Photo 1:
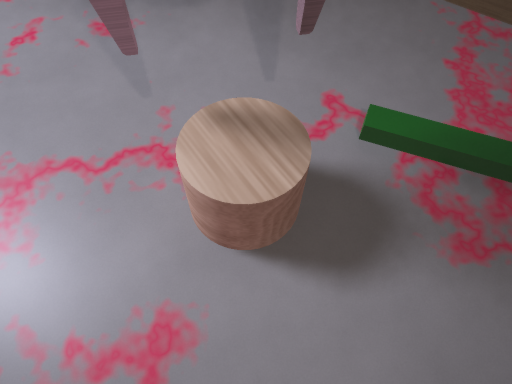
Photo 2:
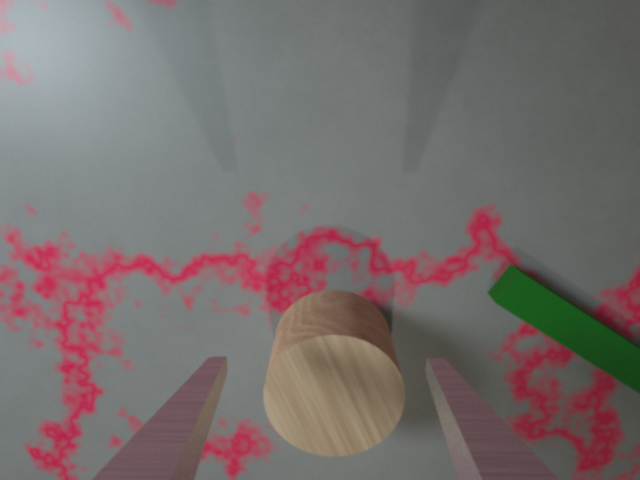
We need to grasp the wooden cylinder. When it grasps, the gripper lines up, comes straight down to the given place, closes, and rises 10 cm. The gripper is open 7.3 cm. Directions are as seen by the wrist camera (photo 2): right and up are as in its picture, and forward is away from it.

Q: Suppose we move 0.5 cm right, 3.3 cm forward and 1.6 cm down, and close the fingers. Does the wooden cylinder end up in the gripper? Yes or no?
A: No

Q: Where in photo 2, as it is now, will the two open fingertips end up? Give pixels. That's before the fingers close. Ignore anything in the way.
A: [254, 380] and [420, 381]

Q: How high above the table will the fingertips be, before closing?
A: 5.4 cm

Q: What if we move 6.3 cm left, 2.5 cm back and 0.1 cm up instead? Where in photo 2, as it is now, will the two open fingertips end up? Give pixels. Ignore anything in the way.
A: [11, 381] and [243, 382]

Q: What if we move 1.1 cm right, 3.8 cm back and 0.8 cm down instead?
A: [241, 425] and [495, 427]
